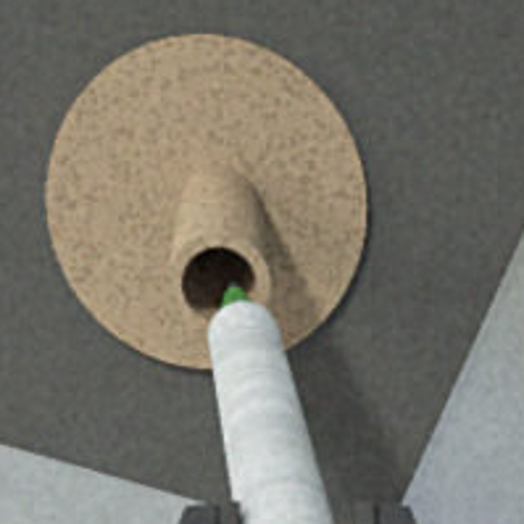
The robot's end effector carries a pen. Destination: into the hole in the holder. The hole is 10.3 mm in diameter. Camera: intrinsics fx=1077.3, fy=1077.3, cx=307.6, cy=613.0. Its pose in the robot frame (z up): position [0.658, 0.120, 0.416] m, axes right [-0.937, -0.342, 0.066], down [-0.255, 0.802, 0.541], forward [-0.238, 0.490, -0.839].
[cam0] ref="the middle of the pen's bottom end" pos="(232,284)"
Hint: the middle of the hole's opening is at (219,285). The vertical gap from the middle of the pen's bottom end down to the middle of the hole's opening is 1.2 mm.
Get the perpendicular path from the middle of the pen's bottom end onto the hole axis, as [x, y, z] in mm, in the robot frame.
[1.6, 1.0, 0.0]

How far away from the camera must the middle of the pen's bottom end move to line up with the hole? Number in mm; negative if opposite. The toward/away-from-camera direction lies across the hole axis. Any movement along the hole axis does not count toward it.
0.4

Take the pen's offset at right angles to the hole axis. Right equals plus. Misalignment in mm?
1.8 mm

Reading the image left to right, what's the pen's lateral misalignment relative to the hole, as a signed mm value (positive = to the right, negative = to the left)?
+1.8 mm

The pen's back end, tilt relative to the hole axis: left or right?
Right

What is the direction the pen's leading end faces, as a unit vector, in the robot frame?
[0.09, -0.05, -0.99]

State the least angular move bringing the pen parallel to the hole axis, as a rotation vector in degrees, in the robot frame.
[3, 5, 0]

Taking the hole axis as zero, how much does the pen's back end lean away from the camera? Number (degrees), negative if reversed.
4
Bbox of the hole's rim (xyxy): [181, 246, 256, 322]
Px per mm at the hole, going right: 7.4
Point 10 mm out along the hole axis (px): (218,307)
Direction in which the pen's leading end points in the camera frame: [-0.13, -0.60, 0.79]
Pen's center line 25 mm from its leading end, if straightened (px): (233,346)
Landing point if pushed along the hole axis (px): (232,282)
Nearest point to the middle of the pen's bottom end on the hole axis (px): (219,287)
